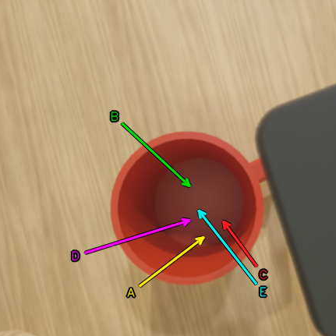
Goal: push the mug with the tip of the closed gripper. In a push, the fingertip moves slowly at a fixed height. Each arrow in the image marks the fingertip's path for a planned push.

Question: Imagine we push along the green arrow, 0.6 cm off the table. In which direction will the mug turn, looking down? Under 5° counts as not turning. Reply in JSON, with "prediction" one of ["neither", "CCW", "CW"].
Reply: {"prediction": "neither"}
